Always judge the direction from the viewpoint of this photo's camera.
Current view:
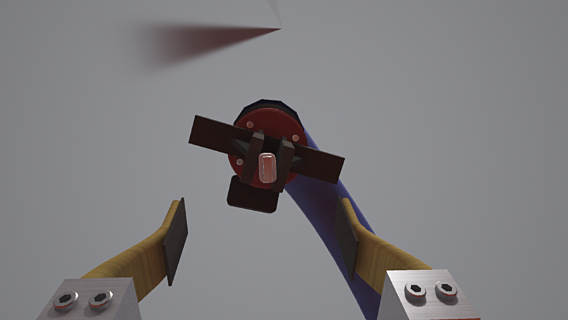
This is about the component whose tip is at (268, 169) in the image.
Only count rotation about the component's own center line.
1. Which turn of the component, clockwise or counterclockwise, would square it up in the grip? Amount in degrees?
19° clockwise
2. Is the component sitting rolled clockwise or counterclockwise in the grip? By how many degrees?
19° counterclockwise
